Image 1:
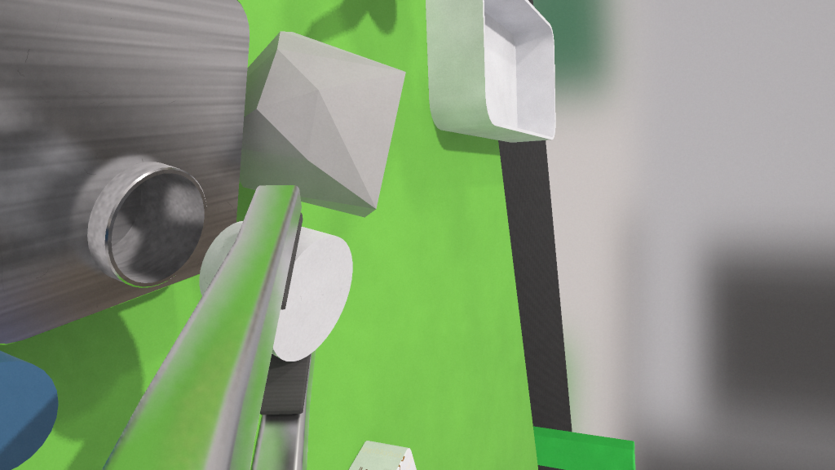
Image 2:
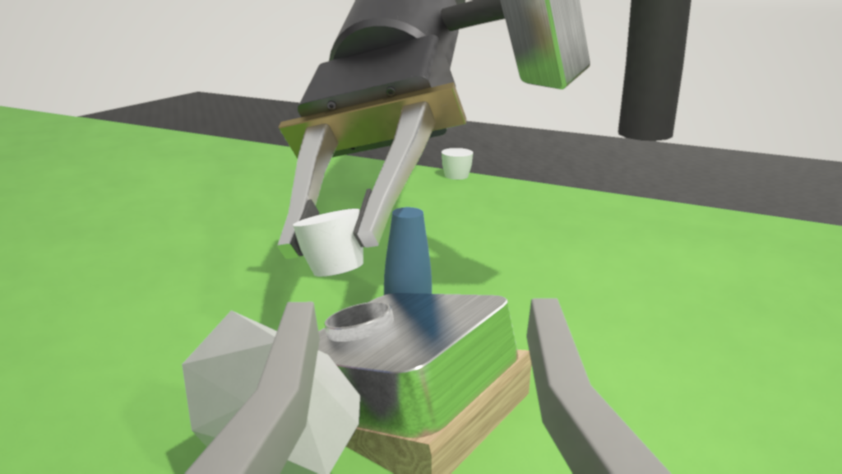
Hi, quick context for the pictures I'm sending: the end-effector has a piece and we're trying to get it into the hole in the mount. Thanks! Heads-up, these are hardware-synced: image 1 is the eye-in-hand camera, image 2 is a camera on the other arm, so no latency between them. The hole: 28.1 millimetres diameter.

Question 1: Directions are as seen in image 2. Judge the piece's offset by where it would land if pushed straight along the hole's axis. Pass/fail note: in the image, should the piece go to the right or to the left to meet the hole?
To the right
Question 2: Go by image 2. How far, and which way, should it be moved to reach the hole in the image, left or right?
3.0 mm right
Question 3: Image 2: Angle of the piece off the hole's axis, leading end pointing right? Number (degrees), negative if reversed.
-1
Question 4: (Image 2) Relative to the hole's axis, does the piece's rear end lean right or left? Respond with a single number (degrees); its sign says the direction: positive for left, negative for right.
-1
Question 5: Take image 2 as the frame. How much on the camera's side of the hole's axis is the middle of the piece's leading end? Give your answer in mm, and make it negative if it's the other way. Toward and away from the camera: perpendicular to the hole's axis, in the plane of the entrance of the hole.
-1.3
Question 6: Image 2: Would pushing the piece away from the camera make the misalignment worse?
Yes
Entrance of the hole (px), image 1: [161, 228]
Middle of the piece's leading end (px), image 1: [235, 265]
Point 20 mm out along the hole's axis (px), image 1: [224, 252]
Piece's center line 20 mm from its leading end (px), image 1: [303, 293]
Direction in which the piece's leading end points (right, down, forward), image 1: [-0.87, -0.30, 0.38]
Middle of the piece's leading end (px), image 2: [338, 268]
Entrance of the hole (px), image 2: [357, 314]
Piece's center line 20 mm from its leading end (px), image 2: [328, 224]
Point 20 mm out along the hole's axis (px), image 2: [346, 272]
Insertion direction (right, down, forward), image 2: [0.22, 0.95, 0.22]
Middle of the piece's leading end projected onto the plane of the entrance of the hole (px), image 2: [350, 315]
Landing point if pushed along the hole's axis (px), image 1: [165, 238]
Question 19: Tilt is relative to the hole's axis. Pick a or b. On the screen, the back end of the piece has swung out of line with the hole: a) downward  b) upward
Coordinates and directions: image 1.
a
